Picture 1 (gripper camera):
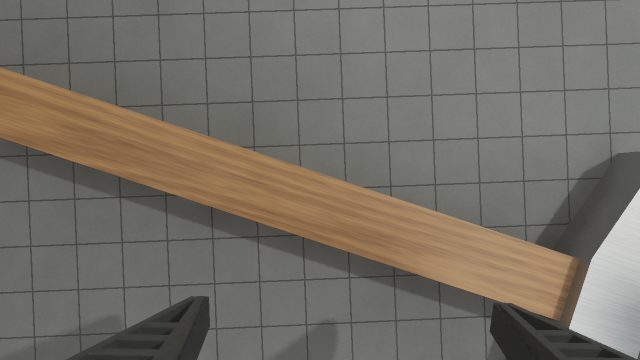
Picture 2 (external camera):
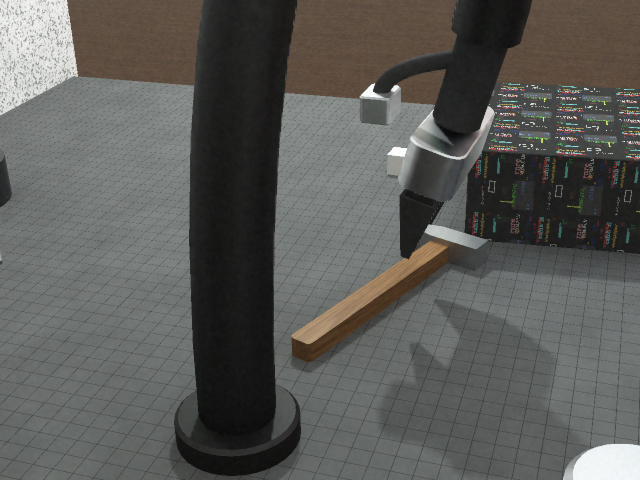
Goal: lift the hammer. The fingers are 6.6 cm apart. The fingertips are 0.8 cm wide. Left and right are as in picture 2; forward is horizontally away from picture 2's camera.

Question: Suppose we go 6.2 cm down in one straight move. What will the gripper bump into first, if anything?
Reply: The hammer
